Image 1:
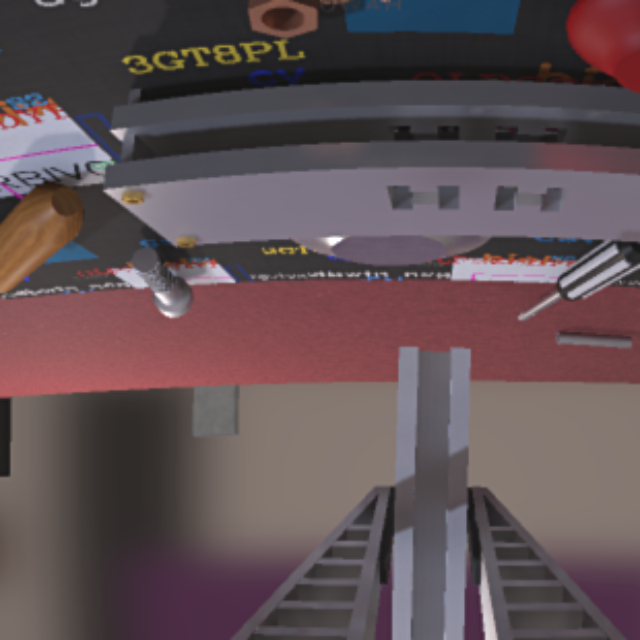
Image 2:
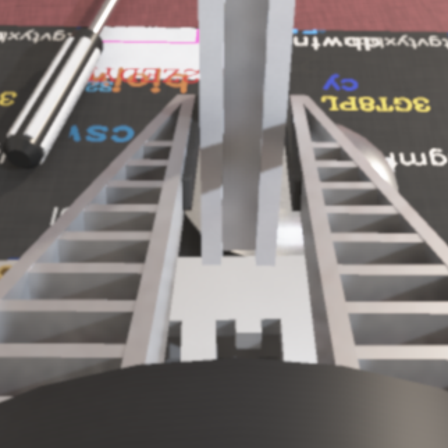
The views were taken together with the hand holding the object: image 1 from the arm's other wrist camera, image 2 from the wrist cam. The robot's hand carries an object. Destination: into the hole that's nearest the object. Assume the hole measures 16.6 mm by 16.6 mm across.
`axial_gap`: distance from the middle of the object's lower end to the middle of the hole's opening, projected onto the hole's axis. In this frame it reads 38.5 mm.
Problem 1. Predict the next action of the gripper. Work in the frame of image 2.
Tilt the object's back end 3° away from the camera, pivoting on its tip. Move the object 3 mm right. Then push it straight in.

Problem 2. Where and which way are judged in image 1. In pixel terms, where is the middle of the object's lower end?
[434, 354]

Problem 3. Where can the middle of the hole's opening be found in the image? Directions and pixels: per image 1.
[424, 198]

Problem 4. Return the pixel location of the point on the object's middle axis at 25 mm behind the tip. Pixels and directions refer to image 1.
[431, 463]

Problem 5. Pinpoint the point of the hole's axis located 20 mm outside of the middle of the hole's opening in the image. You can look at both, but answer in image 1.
[423, 277]

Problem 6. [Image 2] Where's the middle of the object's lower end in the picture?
[238, 237]

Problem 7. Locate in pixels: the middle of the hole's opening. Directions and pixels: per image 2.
[249, 346]

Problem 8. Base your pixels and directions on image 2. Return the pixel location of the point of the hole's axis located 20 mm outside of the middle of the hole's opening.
[250, 292]

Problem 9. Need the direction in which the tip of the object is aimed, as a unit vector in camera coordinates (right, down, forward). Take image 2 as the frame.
[-0.03, 0.74, 0.67]

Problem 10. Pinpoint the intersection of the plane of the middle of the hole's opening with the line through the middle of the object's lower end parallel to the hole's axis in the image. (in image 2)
[238, 346]

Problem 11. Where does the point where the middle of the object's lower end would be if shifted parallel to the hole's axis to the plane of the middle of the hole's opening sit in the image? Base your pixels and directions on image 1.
[436, 198]

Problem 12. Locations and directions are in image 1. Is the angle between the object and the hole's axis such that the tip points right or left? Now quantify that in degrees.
1° right

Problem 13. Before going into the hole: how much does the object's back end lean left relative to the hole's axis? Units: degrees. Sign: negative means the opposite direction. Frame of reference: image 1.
1

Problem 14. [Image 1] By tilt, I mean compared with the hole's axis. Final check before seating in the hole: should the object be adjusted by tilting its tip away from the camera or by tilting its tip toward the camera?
It should be adjusted by tilting its tip 3° toward the camera.

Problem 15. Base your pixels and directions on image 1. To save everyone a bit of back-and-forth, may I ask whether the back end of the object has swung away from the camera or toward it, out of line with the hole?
Toward
